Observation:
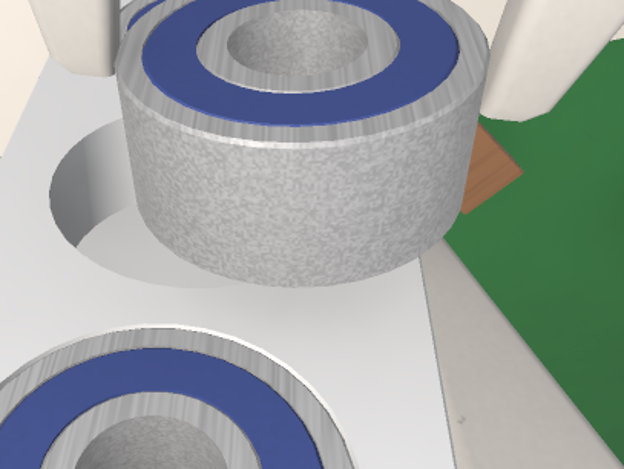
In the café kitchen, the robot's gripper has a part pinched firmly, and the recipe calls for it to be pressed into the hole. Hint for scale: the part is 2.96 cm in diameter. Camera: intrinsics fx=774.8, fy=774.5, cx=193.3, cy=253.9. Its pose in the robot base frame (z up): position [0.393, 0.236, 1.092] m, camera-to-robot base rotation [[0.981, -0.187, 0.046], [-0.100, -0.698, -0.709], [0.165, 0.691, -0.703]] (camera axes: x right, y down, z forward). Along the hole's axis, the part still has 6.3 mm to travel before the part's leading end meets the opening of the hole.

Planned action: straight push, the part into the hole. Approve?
No. Tilt the part's tail end 5° right, pivoting on its leading end. Shift the part 10 mm left and 6 mm away from the camera. Then guide it straight in.
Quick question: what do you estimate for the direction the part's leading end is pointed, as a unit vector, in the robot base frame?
[-0.03, -1.00, 0.06]
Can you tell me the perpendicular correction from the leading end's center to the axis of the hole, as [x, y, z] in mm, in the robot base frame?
[-7.8, 0.7, -8.0]
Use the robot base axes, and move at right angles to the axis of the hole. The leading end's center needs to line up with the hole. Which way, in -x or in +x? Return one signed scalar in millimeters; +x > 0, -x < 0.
-8
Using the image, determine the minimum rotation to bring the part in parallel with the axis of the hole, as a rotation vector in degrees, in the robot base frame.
[2, 0, -4]
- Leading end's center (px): [295, 174]
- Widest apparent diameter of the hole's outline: 292 px
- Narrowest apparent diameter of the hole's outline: 181 px
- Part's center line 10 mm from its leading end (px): [296, 77]
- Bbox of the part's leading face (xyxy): [135, 91, 463, 286]
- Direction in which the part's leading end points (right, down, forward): [0.08, 0.74, 0.67]
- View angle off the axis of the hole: 52°
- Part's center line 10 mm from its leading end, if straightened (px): [306, 77]
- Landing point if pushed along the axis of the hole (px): [289, 226]
